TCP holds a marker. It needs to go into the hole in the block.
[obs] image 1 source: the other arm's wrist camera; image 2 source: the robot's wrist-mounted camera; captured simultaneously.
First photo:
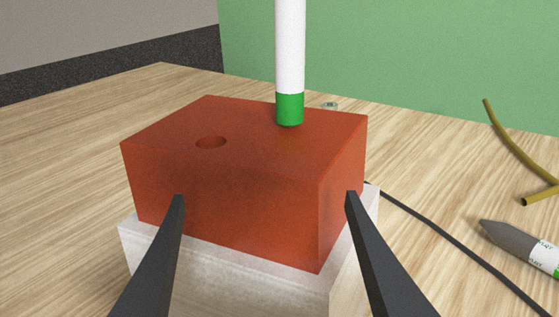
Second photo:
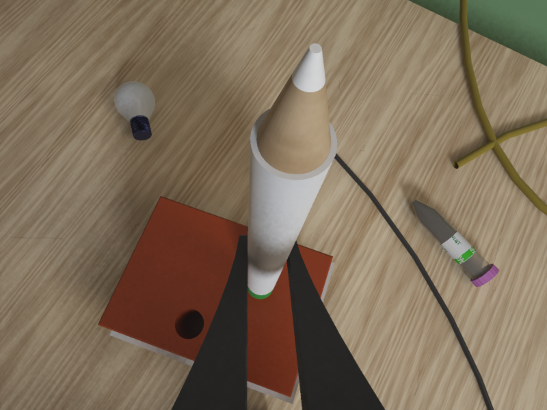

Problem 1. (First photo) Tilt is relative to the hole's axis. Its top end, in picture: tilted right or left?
right
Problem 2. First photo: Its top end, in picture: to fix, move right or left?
left
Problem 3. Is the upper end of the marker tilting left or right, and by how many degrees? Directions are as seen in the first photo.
Right, 2 degrees
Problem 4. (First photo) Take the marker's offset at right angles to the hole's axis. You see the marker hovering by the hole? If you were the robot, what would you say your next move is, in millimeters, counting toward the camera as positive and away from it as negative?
+9 mm
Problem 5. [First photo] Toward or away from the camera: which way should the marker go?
Toward the camera
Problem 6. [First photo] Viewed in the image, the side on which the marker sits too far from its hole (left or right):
Right
